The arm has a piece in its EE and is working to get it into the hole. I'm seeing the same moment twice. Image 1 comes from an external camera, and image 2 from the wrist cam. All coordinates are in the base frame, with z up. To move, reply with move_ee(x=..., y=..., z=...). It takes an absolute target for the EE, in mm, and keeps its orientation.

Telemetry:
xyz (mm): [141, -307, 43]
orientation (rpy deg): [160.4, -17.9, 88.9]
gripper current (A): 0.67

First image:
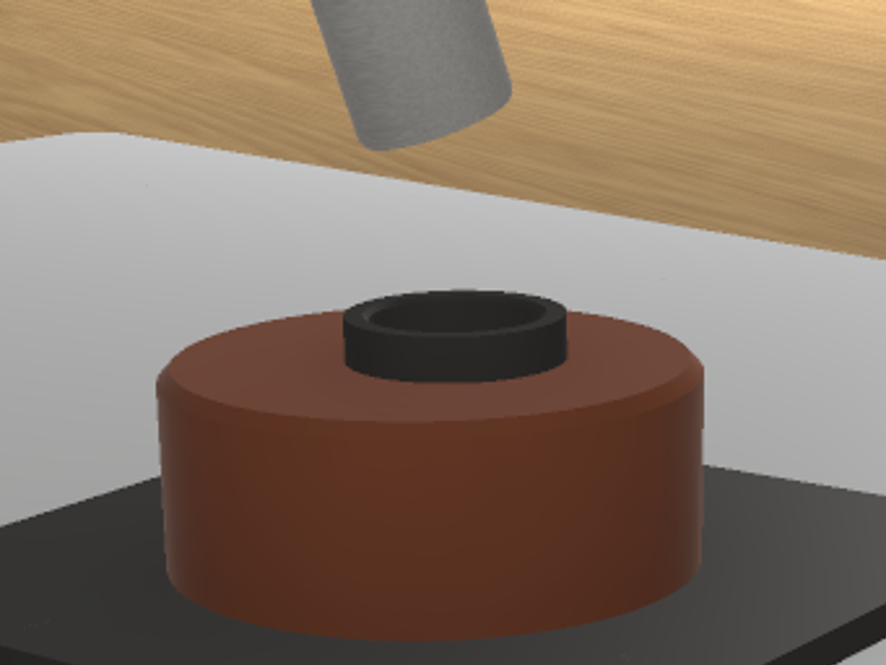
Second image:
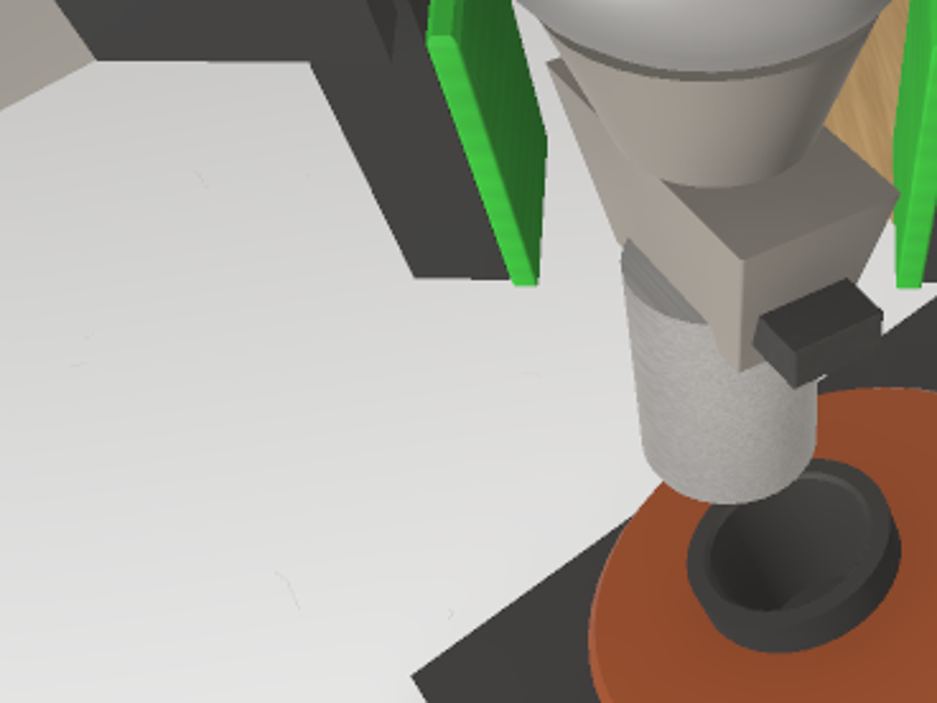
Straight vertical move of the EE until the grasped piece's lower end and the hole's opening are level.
move_ee(x=141, y=-307, z=22)
